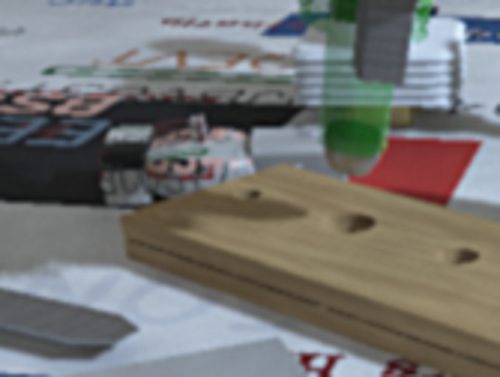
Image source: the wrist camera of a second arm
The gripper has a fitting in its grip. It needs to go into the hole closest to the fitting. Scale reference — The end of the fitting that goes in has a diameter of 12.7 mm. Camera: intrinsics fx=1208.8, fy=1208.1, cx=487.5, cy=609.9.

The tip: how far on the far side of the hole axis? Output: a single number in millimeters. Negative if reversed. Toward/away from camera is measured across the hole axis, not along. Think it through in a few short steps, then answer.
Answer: Tip at (349, 168), hole at (345, 223)
Gap along the axis ≈ 12.3 mm
Pushed straight in, it lands at (353, 221)
Its miss has a component of 1.0 px away from the camera
Scale that way ≈ 1.43 px/mm
Offset = 1.0 / 1.43 = 0.7 mm
Answer: 0.7
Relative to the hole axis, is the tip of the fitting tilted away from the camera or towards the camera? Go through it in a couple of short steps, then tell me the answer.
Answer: If it were straight, the fitting would be seen about 74° from end-on
It's seen about 68° from end-on
Its back end leans 74 - 68 = 6° towards the camera, so its tip points away from the camera
Answer: away
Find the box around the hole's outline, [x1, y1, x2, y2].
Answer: [315, 213, 376, 233]
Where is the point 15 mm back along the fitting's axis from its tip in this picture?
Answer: (356, 101)
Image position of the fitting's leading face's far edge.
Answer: (349, 160)
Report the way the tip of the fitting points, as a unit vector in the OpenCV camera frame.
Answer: [-0.17, 0.74, 0.65]
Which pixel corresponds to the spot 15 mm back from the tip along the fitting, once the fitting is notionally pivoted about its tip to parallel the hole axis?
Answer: (344, 98)
